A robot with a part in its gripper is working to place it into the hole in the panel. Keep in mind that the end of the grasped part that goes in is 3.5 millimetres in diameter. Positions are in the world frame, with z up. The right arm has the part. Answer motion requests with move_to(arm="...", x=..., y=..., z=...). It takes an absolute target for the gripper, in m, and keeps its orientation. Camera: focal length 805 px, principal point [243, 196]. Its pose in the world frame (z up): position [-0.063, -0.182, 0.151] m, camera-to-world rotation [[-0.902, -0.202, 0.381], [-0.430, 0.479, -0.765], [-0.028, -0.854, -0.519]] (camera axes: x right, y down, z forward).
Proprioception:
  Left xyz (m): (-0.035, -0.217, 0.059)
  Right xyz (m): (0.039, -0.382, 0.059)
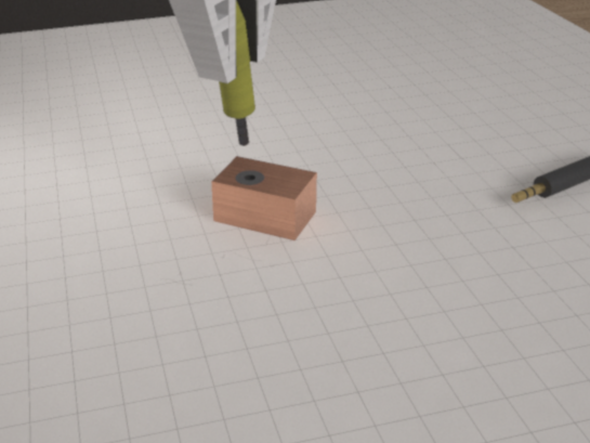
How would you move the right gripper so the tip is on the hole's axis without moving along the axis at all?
move_to(arm="right", x=0.038, y=-0.384, z=0.059)
